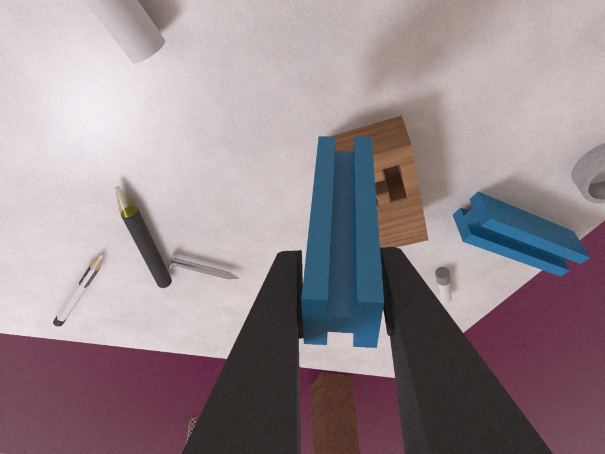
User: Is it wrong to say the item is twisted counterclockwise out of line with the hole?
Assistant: Yes

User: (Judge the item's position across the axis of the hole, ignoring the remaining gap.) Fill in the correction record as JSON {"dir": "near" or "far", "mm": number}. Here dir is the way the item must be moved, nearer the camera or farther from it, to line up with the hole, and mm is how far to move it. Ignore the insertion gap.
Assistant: {"dir": "far", "mm": 33}

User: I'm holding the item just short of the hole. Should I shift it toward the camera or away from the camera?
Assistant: I should shift it away from the camera.

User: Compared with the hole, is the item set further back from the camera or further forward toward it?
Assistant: Further forward

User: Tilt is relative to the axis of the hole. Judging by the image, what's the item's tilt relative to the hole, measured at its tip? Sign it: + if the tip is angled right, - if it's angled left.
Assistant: 5°

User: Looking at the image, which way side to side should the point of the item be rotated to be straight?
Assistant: Left

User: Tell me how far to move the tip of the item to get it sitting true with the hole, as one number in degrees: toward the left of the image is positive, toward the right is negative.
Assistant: 5°

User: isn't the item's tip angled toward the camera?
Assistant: no

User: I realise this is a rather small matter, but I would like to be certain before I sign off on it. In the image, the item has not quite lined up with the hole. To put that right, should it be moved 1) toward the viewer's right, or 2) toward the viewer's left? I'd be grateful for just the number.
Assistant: 1

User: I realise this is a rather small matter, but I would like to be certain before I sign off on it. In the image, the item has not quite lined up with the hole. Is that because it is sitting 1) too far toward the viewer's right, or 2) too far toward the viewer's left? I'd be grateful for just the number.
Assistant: 2

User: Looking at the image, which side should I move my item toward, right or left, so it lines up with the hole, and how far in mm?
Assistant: Right, 14 mm
